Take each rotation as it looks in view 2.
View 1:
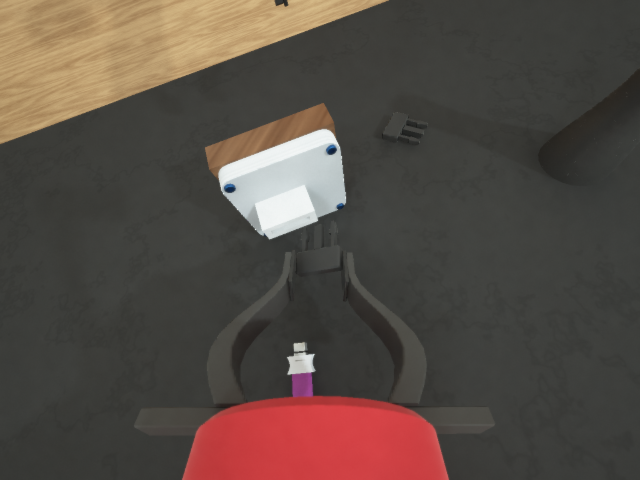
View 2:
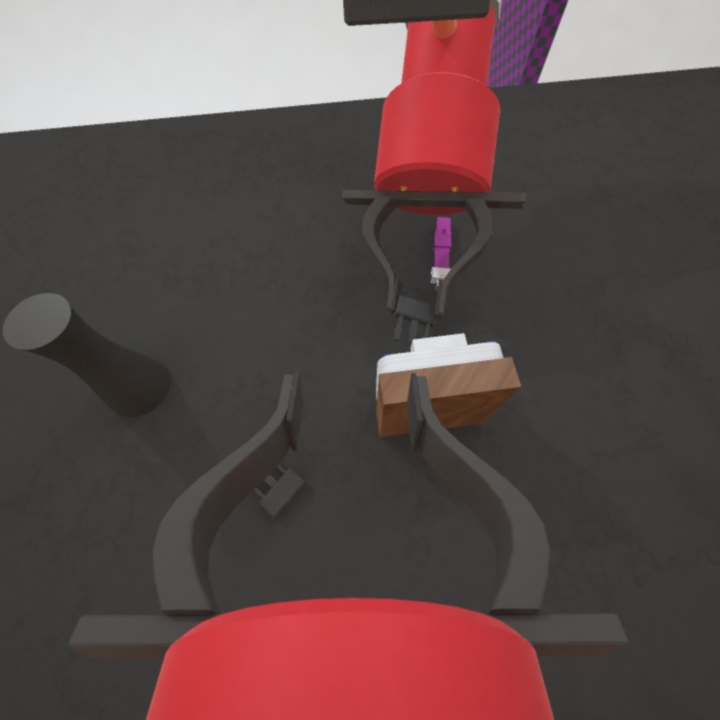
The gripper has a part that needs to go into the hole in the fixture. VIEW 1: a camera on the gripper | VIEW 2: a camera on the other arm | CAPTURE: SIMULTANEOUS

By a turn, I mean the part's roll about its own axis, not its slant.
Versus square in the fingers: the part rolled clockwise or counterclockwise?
Clockwise
